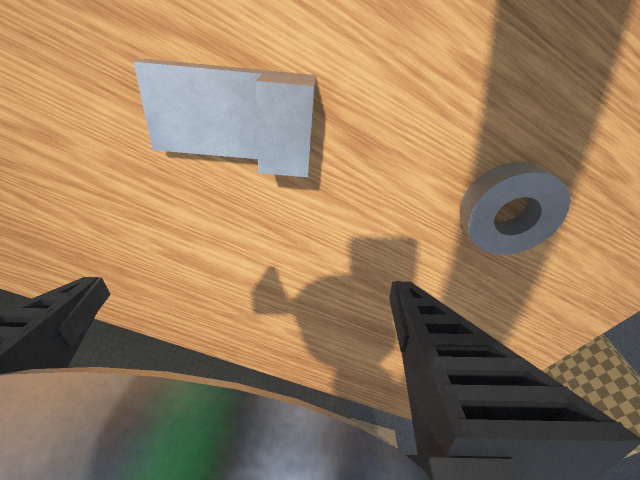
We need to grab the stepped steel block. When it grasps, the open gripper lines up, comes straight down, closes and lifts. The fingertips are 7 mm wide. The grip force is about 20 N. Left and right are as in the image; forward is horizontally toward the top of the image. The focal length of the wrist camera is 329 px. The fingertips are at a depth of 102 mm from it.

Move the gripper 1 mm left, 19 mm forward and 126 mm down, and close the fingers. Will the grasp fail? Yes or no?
No
